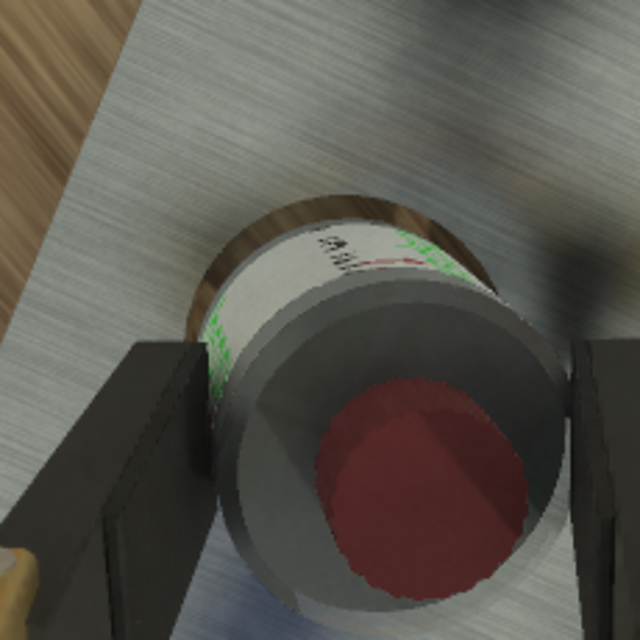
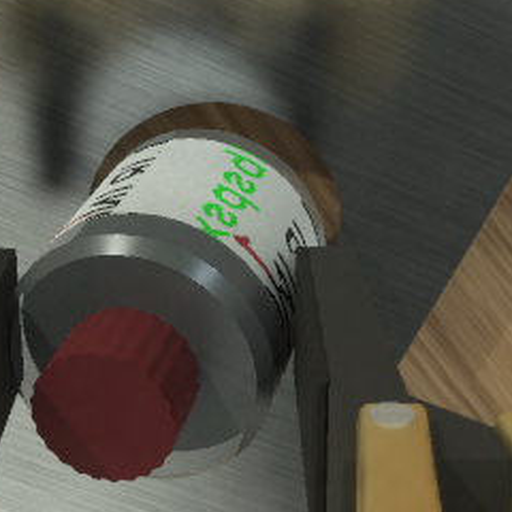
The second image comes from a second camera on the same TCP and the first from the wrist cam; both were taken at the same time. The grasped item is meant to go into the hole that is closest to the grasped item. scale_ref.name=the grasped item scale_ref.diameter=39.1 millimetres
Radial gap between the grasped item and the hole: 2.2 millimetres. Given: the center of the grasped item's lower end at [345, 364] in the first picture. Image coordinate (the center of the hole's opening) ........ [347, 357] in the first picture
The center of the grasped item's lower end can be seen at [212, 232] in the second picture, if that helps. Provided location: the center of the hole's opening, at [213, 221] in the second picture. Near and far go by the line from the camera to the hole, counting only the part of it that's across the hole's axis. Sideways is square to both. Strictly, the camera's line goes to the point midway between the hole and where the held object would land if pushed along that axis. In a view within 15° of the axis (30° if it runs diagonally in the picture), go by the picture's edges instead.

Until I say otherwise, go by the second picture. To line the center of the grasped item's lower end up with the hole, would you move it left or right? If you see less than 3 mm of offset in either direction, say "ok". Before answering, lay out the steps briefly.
Leading end at [212, 232], hole at [213, 221]
Gap along the axis ≈ 4.3 mm
Pushed straight in, it lands at [213, 221]
Its miss has a component of 0.7 px left
Scale that way ≈ 5.83 px/mm
Offset = 0.7 / 5.83 = 0.1 mm
Answer: ok
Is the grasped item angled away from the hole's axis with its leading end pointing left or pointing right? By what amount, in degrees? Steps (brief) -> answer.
Leading end at [212, 232]
50 mm back along its center line: [116, 393]
If it were straight, that would be at [206, 399]
The difference has a component of 90.3 px left
At about 7.63 px/mm, that's 90.3 / 7.63 = 11.8 mm
Its rear end leans asin(11.8 / 50) = 14° that way, so its leading end points right
Answer: 14° right
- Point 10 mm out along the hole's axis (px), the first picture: [340, 376]
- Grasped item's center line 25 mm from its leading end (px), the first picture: [377, 417]
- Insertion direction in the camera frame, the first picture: [-0.01, -0.20, 0.98]
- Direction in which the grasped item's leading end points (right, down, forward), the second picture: [0.23, -0.40, 0.89]
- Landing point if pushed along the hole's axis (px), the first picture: [348, 356]
